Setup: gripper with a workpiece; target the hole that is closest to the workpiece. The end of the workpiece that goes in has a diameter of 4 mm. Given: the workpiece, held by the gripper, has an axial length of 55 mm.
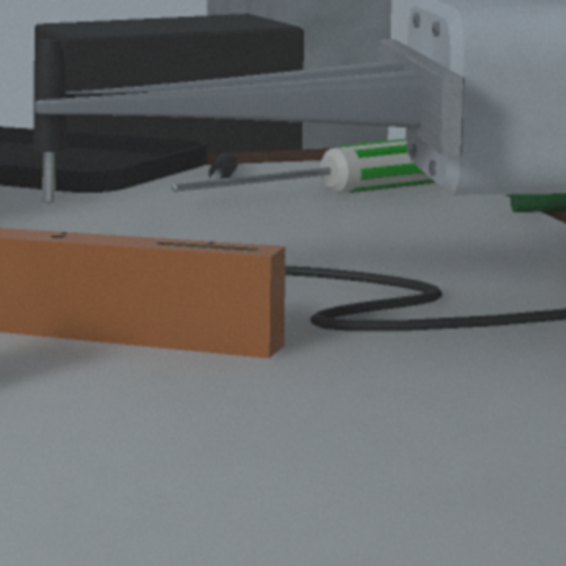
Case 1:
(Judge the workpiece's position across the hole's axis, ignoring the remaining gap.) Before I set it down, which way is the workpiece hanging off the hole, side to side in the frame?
Left
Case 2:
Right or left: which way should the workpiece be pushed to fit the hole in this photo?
It should be pushed to the right.
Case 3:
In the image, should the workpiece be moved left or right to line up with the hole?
Right
